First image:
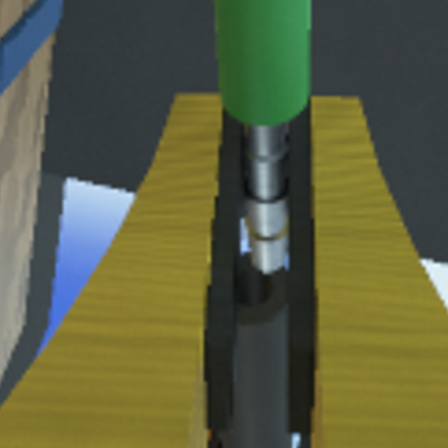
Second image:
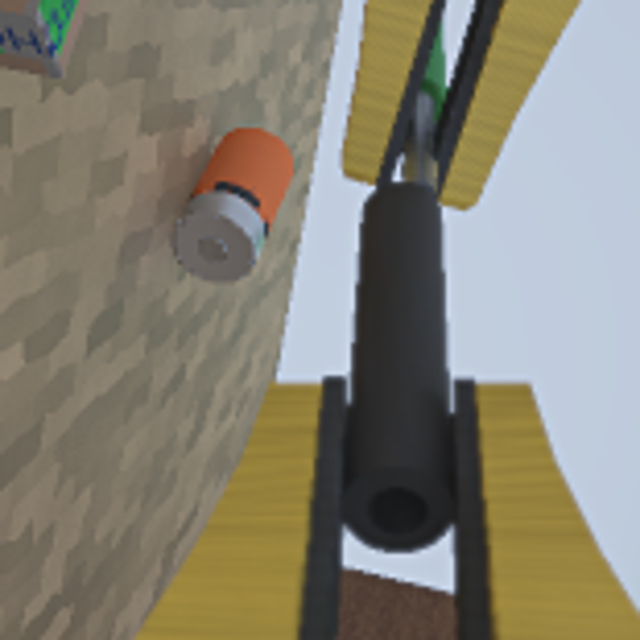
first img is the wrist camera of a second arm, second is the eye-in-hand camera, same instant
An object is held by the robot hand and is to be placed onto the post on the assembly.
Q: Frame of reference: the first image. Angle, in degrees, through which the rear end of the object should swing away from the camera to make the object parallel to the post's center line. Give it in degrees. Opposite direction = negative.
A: 0.0

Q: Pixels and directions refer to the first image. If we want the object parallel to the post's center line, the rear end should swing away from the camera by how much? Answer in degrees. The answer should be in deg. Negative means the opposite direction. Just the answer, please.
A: 0.0

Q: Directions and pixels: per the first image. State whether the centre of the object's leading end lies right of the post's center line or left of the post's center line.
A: left

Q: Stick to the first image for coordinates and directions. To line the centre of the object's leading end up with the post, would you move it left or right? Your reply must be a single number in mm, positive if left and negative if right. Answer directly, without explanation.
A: -2.0
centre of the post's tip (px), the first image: x=268, y=257
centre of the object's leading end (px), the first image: x=250, y=286
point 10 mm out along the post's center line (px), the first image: x=269, y=307
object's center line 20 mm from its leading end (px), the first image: x=254, y=375
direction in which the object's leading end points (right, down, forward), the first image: [-0.06, -0.70, -0.71]
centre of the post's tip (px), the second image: x=419, y=192
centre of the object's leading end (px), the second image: x=401, y=216
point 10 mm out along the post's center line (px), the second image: x=419, y=231
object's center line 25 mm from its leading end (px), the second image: x=400, y=329
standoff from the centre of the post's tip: 6.6 mm
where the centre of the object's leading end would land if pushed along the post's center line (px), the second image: x=401, y=191
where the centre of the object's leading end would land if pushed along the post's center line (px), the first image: x=249, y=252
